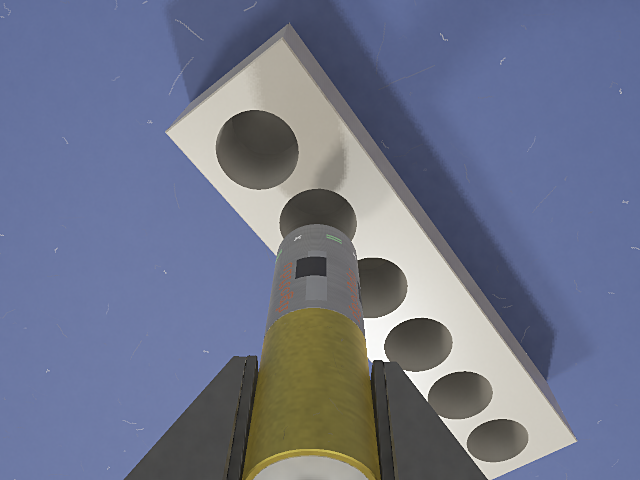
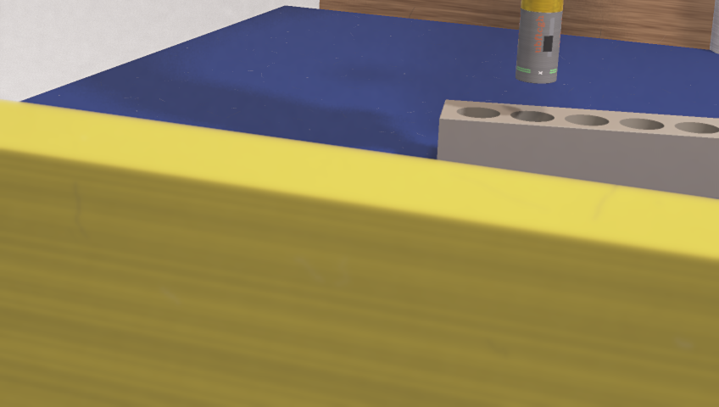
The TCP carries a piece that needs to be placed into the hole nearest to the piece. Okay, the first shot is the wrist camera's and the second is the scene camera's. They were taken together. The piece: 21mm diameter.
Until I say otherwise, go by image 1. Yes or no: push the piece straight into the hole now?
Yes. It's lined up and straight, so slide it straight in.
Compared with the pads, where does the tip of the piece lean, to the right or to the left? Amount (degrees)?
0°
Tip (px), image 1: [316, 259]
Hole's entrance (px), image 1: [318, 224]
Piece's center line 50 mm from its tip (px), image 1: [313, 400]
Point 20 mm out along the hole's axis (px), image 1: [317, 258]
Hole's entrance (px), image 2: [532, 116]
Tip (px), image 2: [535, 79]
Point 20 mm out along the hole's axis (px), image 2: [535, 78]
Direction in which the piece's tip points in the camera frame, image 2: [-0.04, 0.95, 0.32]
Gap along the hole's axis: 20 mm
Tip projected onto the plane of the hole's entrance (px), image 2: [532, 116]
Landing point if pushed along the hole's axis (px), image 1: [317, 225]
